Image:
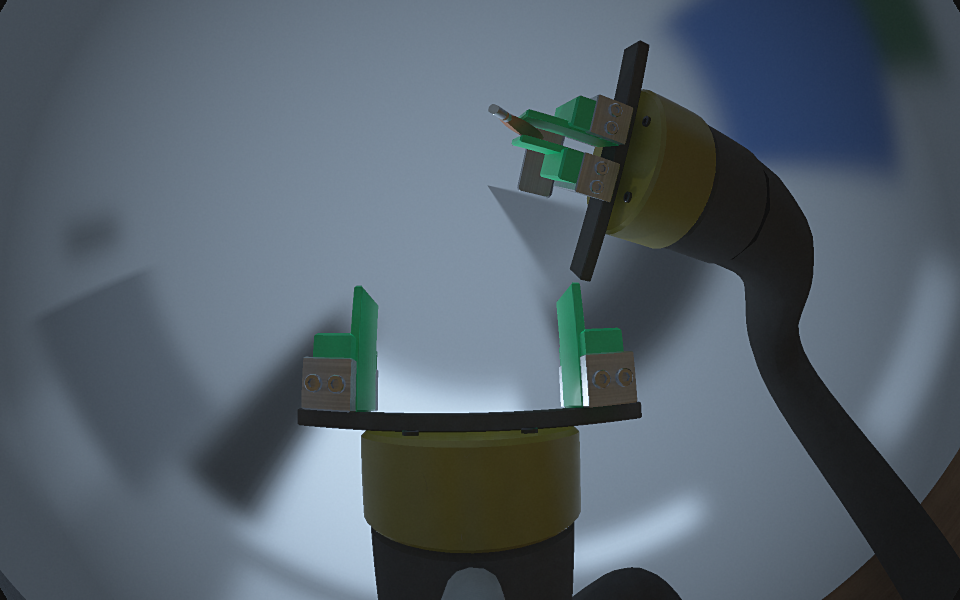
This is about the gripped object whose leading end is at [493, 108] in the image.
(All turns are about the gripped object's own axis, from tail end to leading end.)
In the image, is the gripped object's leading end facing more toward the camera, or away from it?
toward
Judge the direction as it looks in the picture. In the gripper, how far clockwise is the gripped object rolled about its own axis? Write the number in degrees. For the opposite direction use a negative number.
16
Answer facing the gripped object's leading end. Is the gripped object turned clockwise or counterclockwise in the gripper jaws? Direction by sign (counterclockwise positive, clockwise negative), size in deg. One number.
-16
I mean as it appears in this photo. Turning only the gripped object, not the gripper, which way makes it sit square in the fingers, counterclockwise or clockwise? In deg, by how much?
counterclockwise, 16 deg
